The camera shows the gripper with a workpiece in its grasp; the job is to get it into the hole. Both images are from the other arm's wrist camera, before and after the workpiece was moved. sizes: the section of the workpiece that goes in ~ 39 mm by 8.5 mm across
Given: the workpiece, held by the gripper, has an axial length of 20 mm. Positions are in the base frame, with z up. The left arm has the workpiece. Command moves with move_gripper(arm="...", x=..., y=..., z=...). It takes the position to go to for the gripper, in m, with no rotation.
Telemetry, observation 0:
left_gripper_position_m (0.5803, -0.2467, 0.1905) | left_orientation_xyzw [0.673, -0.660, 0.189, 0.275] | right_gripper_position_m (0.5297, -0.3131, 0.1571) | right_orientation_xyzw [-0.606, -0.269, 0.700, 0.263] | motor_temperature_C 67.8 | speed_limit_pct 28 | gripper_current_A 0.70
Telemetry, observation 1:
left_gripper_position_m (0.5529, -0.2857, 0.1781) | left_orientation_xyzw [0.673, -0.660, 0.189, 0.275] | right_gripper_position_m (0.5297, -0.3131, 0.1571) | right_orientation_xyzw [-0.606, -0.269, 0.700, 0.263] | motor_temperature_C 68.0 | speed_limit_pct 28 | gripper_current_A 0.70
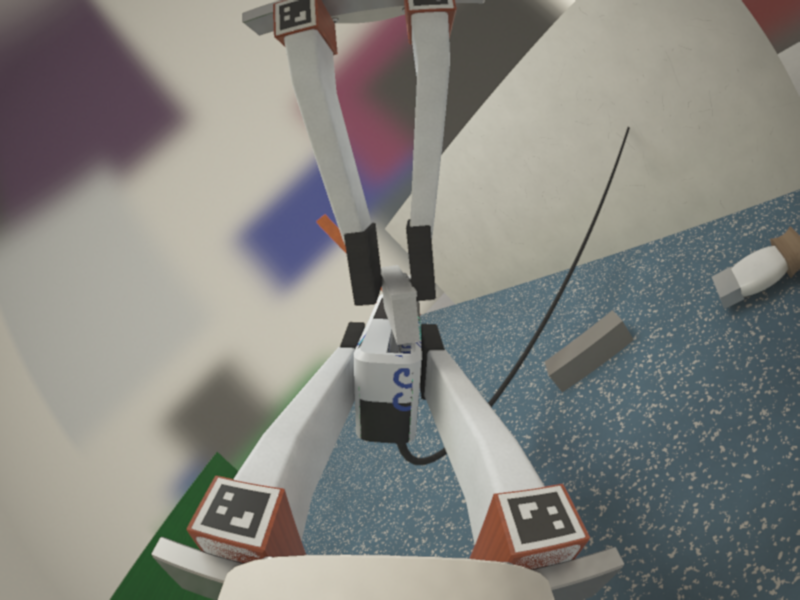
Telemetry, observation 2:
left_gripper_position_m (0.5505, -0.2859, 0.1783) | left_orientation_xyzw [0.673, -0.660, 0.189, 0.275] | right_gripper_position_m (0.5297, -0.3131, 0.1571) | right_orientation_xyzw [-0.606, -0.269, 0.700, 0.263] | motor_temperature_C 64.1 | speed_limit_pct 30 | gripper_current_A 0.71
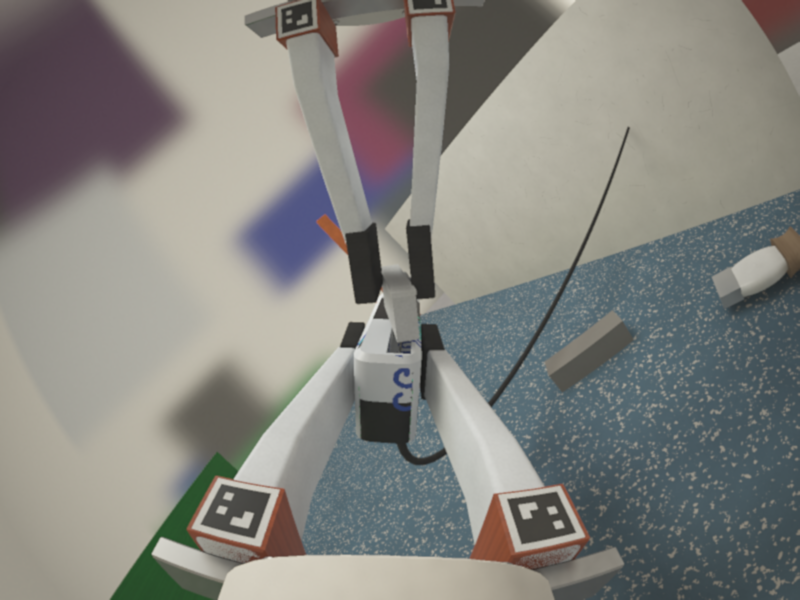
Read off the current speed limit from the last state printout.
30%
